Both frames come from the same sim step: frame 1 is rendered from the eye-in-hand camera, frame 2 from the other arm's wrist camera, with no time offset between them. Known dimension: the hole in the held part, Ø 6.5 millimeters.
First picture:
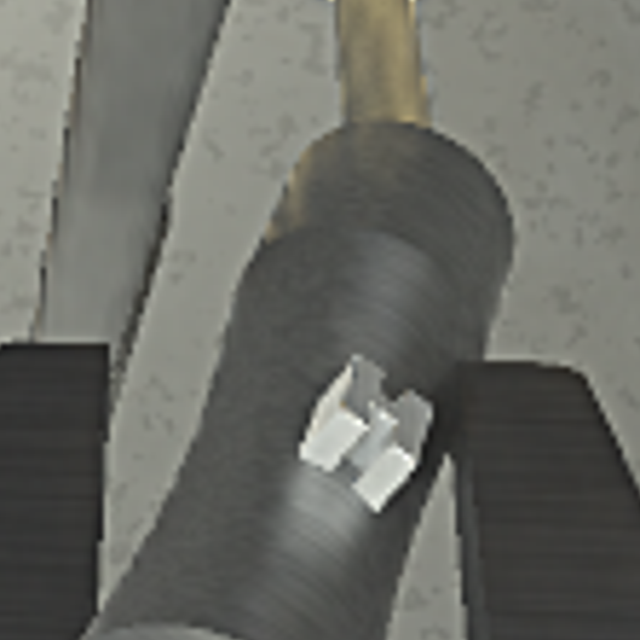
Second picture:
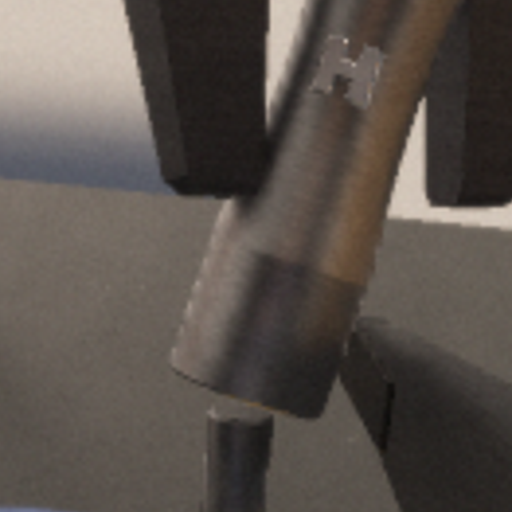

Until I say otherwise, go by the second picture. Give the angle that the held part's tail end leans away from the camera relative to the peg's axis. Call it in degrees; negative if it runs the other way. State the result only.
6
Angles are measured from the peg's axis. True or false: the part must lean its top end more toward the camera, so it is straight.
True
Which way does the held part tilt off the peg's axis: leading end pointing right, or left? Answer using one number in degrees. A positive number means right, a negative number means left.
-14
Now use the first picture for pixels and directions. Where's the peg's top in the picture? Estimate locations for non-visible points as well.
(396, 205)
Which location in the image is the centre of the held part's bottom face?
(398, 221)
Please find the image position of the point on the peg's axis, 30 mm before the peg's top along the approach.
(432, 513)
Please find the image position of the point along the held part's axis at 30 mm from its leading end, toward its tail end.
(290, 519)
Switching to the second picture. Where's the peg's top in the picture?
(241, 412)
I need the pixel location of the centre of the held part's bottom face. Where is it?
(243, 391)
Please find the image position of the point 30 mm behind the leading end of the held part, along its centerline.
(350, 87)
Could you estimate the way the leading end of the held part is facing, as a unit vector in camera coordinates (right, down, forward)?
[-0.32, 0.94, 0.10]
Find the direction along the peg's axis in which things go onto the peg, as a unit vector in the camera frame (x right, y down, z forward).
[-0.07, 0.98, 0.18]
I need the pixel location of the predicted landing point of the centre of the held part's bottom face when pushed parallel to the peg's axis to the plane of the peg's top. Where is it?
(241, 412)
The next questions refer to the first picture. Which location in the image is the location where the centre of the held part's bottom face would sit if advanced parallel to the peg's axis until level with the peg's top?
(396, 203)
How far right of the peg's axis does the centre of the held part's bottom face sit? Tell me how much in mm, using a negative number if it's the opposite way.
0
